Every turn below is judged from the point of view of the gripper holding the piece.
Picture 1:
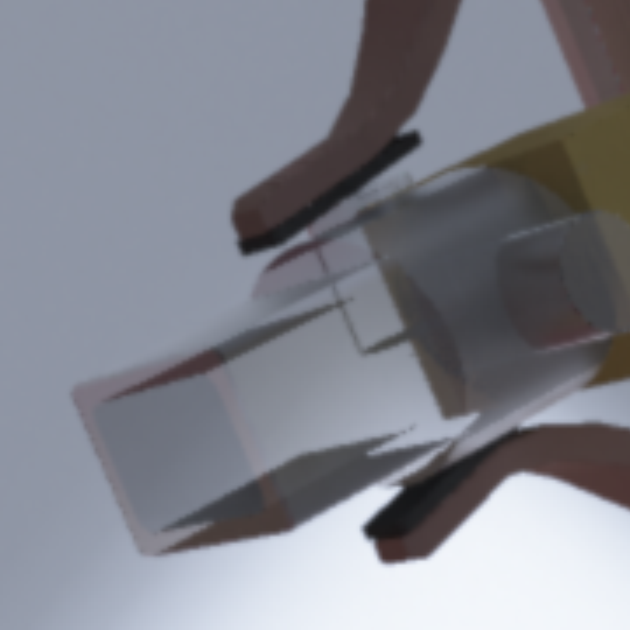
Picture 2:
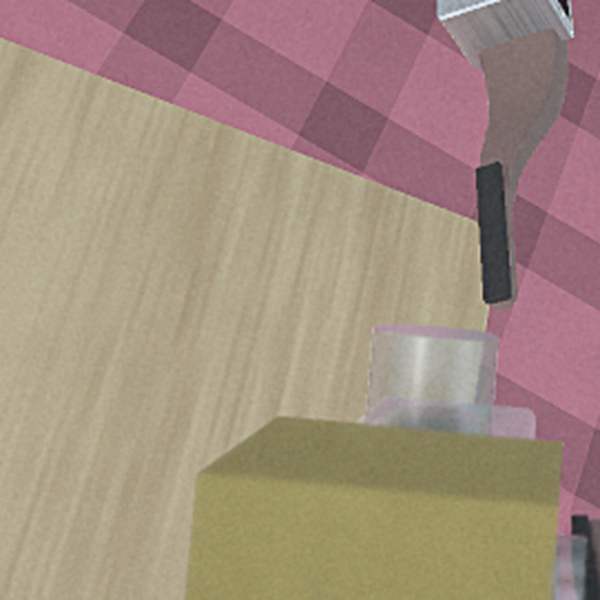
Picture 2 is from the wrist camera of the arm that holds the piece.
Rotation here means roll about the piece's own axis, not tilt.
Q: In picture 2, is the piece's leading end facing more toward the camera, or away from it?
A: Away
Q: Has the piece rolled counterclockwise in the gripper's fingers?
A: No
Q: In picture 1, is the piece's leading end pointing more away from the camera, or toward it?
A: Toward
